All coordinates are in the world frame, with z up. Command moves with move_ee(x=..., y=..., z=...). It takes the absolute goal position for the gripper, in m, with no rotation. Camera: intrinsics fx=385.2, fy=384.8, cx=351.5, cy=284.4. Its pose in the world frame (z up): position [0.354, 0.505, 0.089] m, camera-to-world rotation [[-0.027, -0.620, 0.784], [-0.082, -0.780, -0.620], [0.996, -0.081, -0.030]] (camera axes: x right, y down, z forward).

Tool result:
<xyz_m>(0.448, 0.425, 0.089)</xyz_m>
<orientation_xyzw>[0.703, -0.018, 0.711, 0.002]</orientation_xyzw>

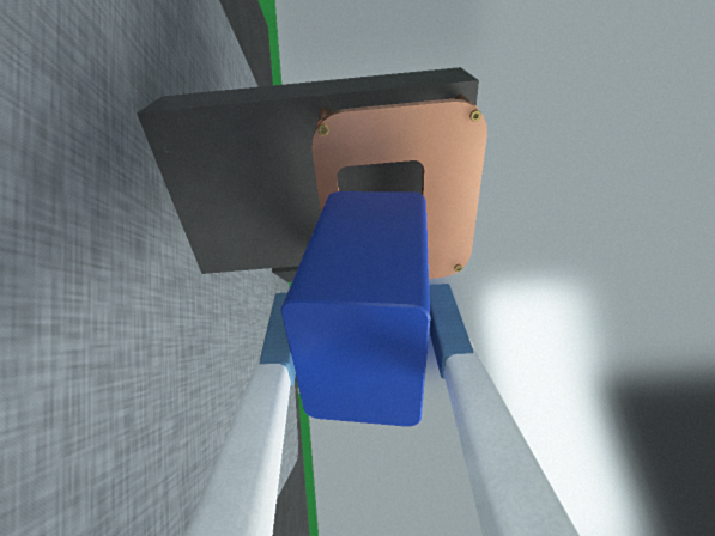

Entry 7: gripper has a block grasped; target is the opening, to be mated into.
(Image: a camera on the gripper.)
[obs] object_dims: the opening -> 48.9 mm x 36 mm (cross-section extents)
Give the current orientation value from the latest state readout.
[0.703, -0.018, 0.711, 0.002]

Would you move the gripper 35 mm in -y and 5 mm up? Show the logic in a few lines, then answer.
Now at (0.448, 0.425, 0.089)
Move by (0.000, -0.035, 0.005)
x: 0.448 + 0.000 = 0.448
y: 0.425 - 0.035 = 0.390
z: 0.089 + 0.005 = 0.094
Final answer: move_ee(x=0.448, y=0.390, z=0.094)

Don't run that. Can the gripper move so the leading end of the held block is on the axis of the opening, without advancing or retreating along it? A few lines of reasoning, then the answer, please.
Now at (0.448, 0.425, 0.089)
Move by (0.000, -0.001, 0.004)
x: 0.448 + 0.000 = 0.448
y: 0.425 - 0.001 = 0.424
z: 0.089 + 0.004 = 0.093
Final answer: move_ee(x=0.448, y=0.424, z=0.093)
